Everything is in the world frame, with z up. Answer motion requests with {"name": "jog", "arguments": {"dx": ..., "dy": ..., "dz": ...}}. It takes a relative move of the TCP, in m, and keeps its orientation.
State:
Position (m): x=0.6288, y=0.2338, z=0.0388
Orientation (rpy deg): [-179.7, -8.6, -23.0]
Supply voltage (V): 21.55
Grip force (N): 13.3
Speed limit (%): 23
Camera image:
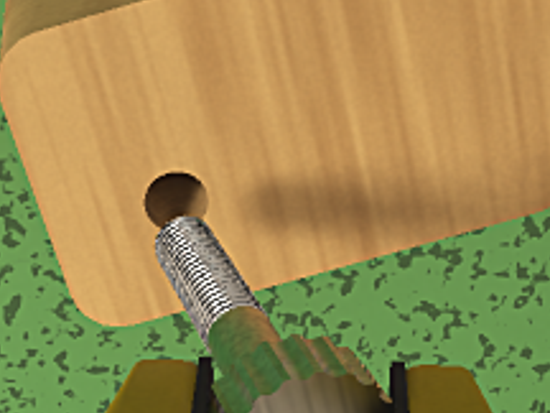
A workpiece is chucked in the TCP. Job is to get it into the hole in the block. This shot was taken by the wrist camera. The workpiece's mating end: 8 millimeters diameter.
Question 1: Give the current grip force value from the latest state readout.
13.3 N
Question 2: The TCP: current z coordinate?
0.0388 m
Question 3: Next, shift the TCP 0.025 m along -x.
{"name": "jog", "arguments": {"dx": -0.0250, "dy": 0.0000, "dz": 0.0000}}
